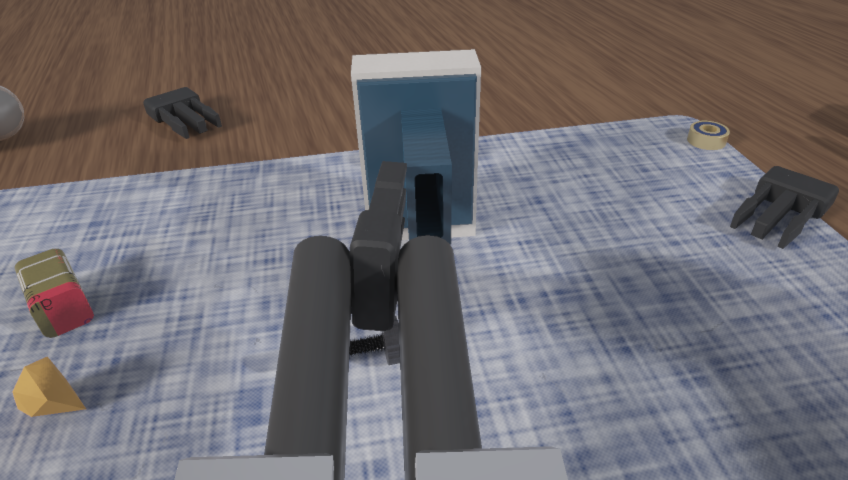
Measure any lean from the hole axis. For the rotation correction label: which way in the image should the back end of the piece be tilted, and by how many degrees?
Right, 7°
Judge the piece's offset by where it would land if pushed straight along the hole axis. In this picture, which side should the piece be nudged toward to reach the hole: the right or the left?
It should be nudged toward the right.
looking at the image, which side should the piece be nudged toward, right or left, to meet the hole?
right
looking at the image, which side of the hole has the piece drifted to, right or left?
left
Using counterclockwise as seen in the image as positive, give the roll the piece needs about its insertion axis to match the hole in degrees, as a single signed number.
4
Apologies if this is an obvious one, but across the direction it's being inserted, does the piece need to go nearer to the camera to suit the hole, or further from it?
further
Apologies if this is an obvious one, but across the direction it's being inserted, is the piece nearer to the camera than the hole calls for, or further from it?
nearer
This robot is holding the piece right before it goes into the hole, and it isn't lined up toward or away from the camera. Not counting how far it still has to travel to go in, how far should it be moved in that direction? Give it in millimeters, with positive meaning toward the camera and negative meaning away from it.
-7 mm
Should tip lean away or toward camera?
toward
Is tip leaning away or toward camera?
away
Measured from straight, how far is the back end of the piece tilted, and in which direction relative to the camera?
3°, toward the camera
